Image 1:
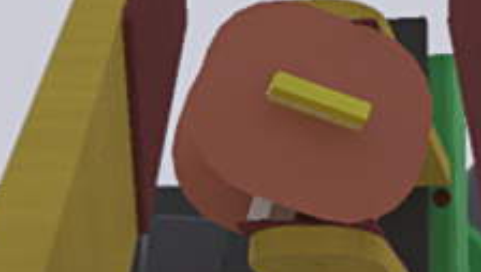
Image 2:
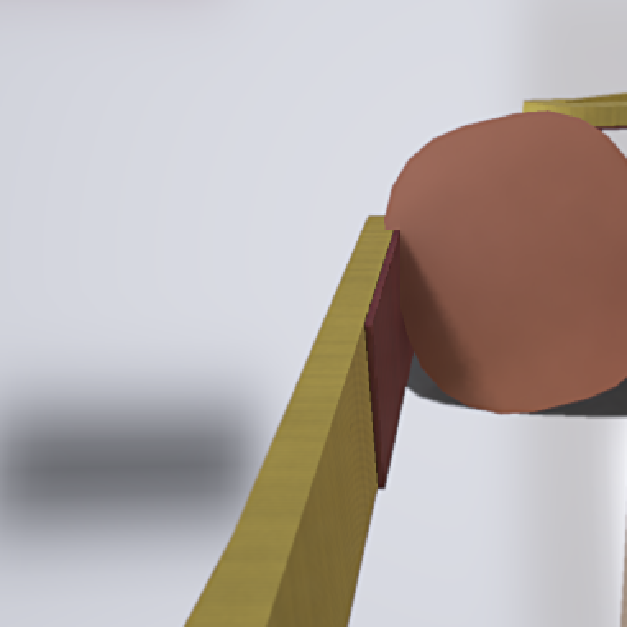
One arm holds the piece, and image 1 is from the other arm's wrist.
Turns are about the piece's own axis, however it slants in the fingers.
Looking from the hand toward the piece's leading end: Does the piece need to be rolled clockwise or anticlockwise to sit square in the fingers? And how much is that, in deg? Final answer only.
Clockwise, 14°

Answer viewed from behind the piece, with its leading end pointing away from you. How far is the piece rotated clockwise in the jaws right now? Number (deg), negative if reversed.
-14

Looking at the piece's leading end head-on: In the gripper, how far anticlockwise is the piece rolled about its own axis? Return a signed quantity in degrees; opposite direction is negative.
-14

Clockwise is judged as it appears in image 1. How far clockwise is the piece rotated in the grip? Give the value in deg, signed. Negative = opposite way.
14
